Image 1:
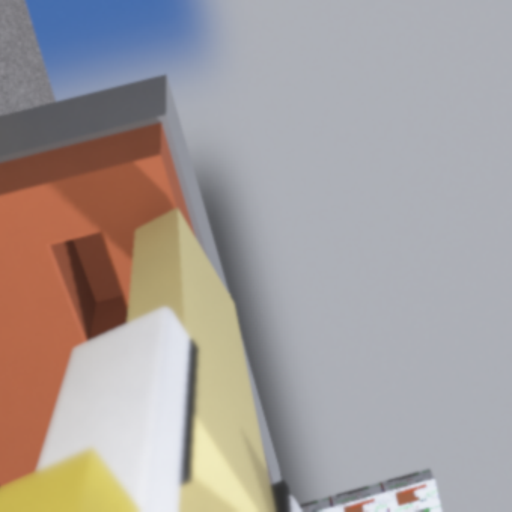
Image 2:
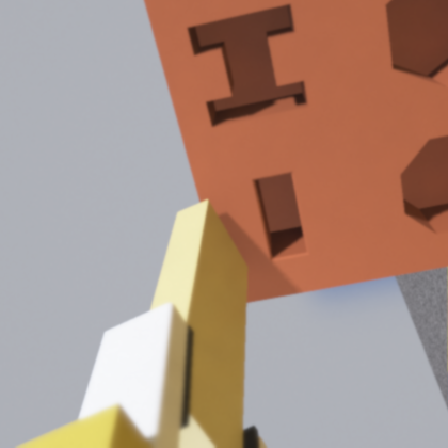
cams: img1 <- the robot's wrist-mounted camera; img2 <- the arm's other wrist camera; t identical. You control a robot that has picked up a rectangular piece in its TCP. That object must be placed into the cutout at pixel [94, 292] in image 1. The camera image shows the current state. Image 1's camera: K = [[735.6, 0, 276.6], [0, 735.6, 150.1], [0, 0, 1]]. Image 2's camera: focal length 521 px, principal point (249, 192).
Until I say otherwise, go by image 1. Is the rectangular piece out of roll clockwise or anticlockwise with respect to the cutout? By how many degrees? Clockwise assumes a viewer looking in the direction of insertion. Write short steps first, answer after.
Across its tip, its midline runs from (165, 278) to (206, 256)
Matched to the cutout, that would run from (163, 273) to (208, 261)
So it's rolled about 13° anticlockwise
=> 13° anticlockwise
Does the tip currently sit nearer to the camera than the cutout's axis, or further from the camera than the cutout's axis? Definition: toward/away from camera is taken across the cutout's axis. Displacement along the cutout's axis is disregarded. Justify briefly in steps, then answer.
Image 1: tip at (186, 267), cutout at (94, 292)
Image 2: tip at (213, 240), cutout at (281, 218)
Let g be the gap along the axis, d the offset away from image 1's camera, and s the offset to the right in image 1
s ≈ 20.5 mm
In image 1 it looks -8.1 mm out along the axis: 0.53 g + 0.84 d - 0.09 s = -8.1
In image 2 it looks 4.2 mm out along the axis: 0.44 g - 0.87 d - 0.24 s = 4.2
Solving: g = 2.7 mm, d = -9.1 mm
=> Nearer
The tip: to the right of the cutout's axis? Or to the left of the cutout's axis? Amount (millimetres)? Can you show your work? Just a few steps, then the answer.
Tip at (186, 267), cutout at (94, 292)
Gap along the axis ≈ 2.8 mm
Pushed straight in, it lands at (185, 261)
Its miss has a component of 89.4 px to the right
Scale that way ≈ 4.36 px/mm
Offset = 89.4 / 4.36 = 20.5 mm
=> 20.5 mm right
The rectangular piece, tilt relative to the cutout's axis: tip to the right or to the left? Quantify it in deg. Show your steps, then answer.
Tip at (186, 267)
50 mm back along its center line: (195, 396)
If it were straight, that would be at (192, 418)
The difference has a component of 1.1 px to the right
At about 6.04 px/mm, that's 1.1 / 6.04 = 0.2 mm
Its back end leans asin(0.2 / 50) = 0° that way
=> 0°
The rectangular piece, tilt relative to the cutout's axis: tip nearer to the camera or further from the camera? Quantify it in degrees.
5° further
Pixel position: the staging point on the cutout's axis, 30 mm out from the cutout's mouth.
(79, 374)
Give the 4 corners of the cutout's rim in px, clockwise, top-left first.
(49, 246), (99, 233), (135, 335), (88, 347)
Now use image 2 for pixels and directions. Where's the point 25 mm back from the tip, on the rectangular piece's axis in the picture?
(206, 289)
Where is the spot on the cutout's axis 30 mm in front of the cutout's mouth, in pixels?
(288, 267)
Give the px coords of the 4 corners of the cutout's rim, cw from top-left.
(254, 180), (291, 173), (307, 253), (272, 259)
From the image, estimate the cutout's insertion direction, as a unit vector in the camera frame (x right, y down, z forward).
[0.00, -0.39, 0.92]
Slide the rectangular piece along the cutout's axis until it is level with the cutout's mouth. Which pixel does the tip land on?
(214, 236)
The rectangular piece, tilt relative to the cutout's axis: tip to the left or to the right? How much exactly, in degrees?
1° right
